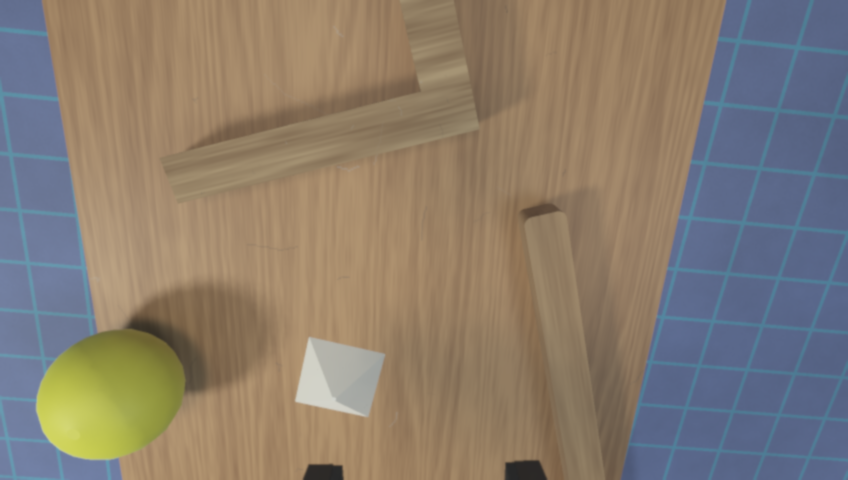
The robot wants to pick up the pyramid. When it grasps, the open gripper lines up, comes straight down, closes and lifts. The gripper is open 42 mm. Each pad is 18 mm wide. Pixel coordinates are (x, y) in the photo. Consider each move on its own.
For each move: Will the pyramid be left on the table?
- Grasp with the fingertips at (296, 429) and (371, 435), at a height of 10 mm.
Yes.
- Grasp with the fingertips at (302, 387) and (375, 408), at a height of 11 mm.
Yes.
